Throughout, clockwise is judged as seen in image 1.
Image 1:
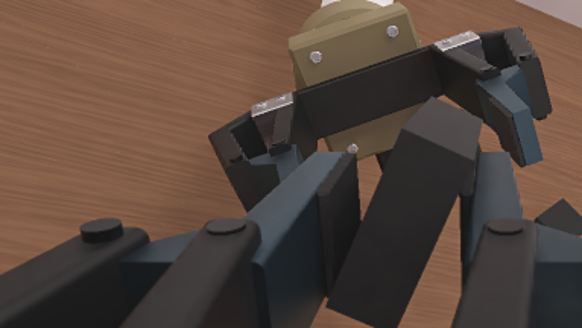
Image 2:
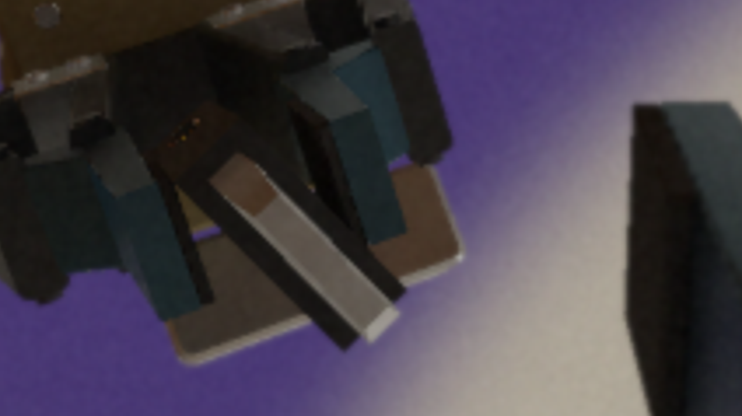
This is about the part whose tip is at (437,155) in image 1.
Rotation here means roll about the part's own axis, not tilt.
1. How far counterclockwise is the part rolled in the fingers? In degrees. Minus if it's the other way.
-25

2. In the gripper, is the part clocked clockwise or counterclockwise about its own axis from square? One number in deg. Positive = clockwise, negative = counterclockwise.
25
